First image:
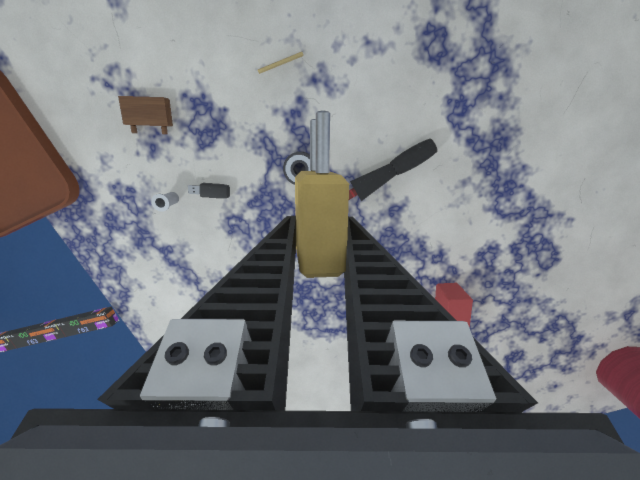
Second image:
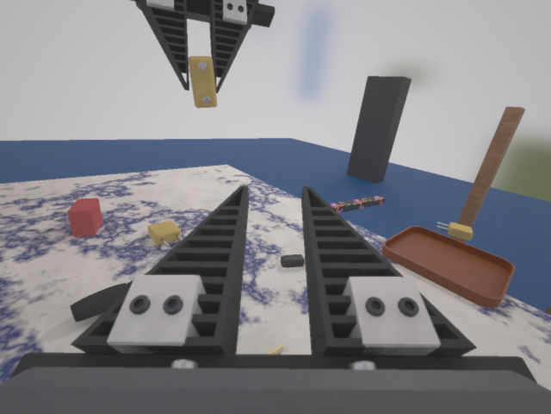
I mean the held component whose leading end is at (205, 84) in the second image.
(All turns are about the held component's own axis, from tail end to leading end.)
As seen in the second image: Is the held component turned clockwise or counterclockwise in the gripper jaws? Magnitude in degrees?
7° counterclockwise
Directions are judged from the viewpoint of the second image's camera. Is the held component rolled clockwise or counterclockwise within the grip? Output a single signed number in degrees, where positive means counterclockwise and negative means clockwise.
7
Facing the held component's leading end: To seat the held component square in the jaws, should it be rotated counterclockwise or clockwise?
clockwise
